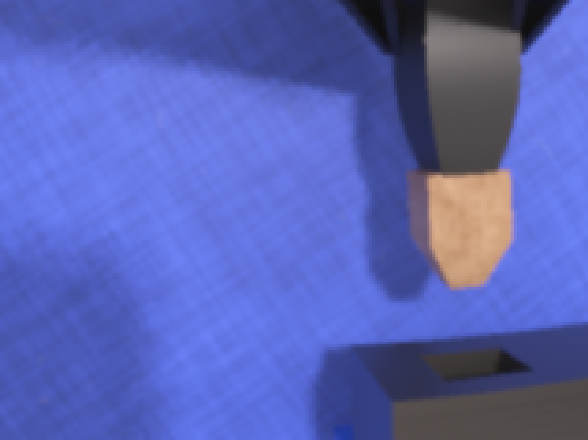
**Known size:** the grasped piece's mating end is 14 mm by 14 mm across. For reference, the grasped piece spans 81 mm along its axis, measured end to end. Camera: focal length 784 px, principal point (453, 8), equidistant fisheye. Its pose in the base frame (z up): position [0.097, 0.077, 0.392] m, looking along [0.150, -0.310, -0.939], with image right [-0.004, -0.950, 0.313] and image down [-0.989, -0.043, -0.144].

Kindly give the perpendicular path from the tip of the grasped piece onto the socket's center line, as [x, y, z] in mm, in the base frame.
[0.0, 0.1, 6.7]

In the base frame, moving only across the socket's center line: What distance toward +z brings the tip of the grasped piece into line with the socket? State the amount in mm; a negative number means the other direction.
+6.7

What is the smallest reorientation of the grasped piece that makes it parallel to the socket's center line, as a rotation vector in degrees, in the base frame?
[0, 0, -2]

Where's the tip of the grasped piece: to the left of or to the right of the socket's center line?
Left

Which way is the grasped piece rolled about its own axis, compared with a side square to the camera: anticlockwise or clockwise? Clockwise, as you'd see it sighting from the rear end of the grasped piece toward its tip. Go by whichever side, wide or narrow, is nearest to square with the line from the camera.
Anticlockwise

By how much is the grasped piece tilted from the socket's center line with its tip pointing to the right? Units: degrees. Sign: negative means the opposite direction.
+2

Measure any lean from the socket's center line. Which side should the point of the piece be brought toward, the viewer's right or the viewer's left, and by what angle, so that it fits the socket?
The viewer's left, 2°

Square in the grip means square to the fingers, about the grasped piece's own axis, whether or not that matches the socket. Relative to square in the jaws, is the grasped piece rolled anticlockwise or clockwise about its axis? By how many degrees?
Anticlockwise, 17°

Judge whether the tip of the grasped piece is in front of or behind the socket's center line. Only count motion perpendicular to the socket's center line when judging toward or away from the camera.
Behind

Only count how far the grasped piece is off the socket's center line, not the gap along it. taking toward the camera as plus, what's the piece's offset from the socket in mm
-6.4 mm

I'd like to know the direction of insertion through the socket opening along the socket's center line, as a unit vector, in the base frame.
[-1.00, 0.00, 0.00]
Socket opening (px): (474, 363)
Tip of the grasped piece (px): (462, 284)
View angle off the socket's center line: 73°
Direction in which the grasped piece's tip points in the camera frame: [0.04, 0.99, -0.13]
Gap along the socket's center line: 12.5 mm
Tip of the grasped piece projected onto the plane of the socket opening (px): (462, 352)
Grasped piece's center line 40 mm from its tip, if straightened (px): (461, 53)
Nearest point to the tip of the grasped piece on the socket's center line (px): (474, 291)
